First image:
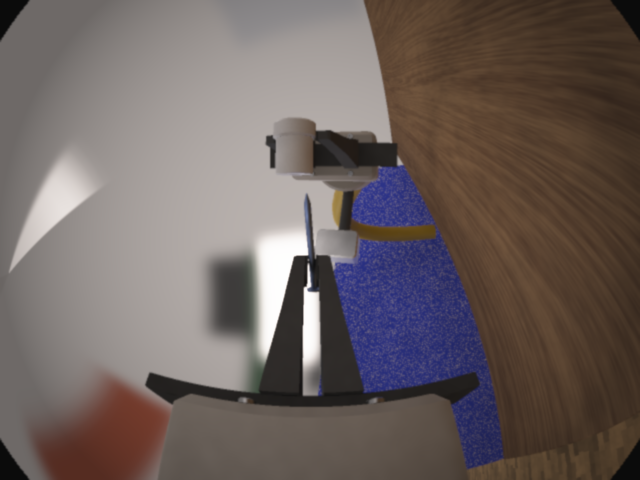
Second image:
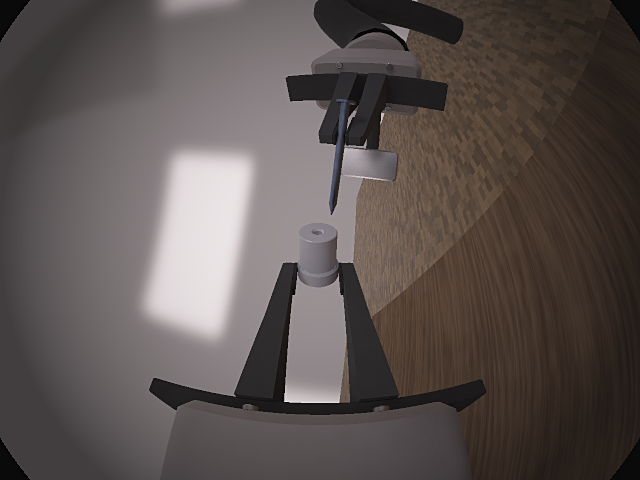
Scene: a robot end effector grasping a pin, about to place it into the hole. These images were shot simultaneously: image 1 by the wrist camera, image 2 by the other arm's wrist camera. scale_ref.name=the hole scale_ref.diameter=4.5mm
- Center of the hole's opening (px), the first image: [294, 174]
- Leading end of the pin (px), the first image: [306, 192]
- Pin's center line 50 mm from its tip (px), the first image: [314, 286]
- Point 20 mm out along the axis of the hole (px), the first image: [294, 212]
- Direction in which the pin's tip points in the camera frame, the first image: [-0.07, -0.99, -0.11]
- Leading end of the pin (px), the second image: [331, 214]
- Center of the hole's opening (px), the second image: [317, 231]
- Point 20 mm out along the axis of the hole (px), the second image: [317, 193]
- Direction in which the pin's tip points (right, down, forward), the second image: [-0.11, 0.88, 0.46]
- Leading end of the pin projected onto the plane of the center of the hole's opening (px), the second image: [330, 233]
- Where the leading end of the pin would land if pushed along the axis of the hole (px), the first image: [306, 174]
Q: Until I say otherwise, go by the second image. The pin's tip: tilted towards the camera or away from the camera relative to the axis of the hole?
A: Towards
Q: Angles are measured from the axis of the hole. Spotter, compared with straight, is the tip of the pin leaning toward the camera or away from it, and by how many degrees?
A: Toward the camera, 5°
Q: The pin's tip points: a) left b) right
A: a
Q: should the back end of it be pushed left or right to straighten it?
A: left
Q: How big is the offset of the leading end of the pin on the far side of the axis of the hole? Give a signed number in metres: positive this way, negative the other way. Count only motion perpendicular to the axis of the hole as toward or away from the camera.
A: -0.0013
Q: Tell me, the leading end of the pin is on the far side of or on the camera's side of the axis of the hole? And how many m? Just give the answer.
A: Camera's side, 0.0013 m
